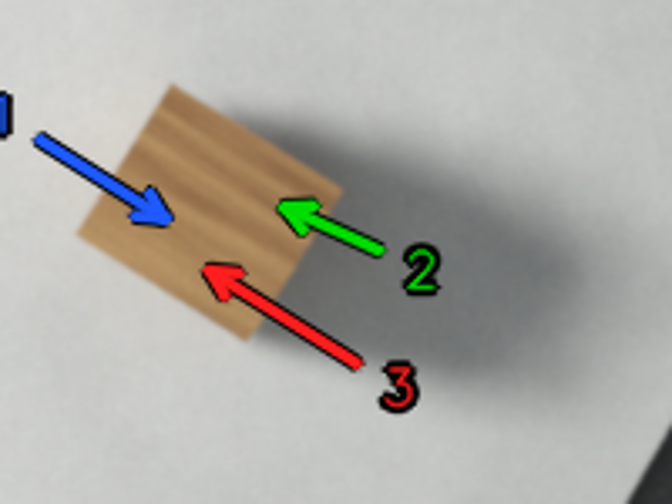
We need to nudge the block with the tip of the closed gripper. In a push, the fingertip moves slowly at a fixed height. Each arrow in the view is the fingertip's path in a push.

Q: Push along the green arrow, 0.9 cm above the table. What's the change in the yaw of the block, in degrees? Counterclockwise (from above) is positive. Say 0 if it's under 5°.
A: 22
